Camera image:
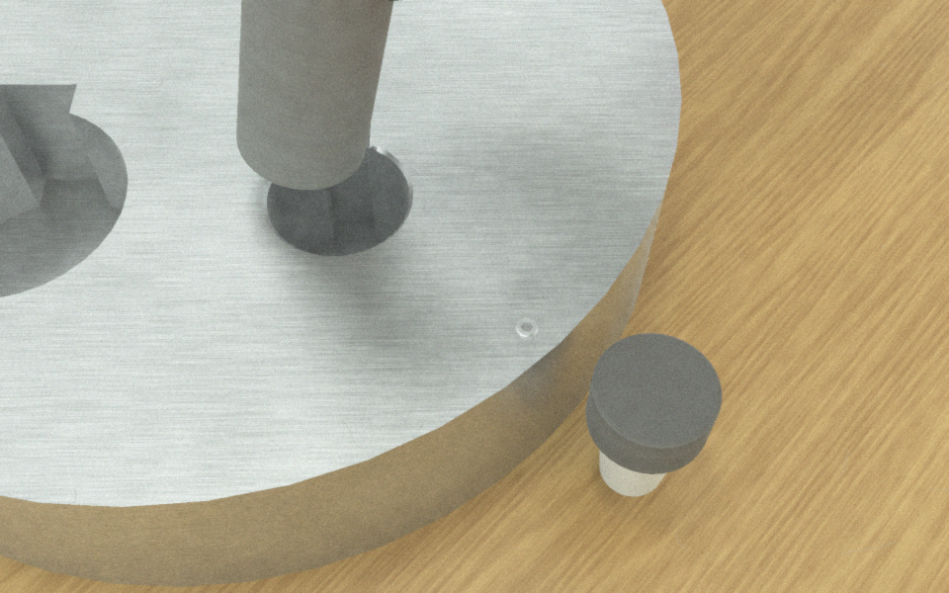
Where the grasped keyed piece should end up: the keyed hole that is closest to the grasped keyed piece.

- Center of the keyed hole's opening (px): (338, 195)
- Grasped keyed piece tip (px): (301, 139)
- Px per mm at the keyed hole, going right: 4.0
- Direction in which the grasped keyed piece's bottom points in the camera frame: [-0.21, 0.55, 0.81]
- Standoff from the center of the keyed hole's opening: 11.7 mm
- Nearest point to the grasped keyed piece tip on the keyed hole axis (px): (333, 165)
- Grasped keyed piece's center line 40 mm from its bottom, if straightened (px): (278, 15)
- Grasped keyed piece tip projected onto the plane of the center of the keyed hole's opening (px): (307, 170)
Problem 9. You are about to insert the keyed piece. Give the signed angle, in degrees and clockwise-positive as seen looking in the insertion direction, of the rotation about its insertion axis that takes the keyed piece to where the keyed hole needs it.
+29°
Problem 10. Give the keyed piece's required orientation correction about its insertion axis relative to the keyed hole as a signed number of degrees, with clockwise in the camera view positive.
29°
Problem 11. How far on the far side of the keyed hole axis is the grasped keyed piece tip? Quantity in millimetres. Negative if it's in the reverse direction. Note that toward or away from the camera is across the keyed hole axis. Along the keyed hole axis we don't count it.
9.9
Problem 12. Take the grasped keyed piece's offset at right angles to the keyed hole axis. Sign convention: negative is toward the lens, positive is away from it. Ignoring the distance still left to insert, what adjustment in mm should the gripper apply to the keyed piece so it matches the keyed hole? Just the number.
-9.9
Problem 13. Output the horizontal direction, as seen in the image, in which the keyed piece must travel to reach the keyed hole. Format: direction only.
right
